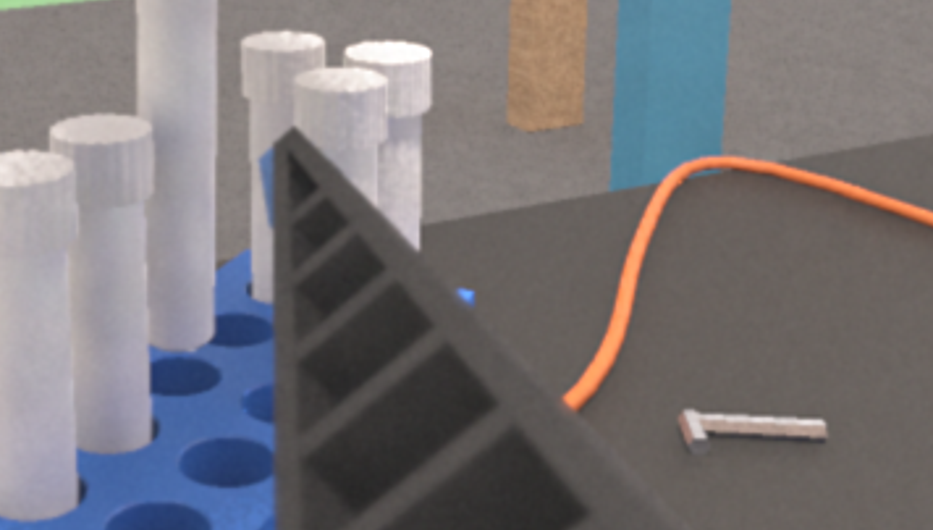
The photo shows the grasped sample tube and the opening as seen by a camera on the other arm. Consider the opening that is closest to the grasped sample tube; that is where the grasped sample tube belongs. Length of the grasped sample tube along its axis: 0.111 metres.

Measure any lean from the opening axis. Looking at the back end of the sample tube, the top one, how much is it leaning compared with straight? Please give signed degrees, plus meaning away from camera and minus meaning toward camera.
-7°

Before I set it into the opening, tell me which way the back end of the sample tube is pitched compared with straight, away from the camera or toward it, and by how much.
Toward the camera by 7°
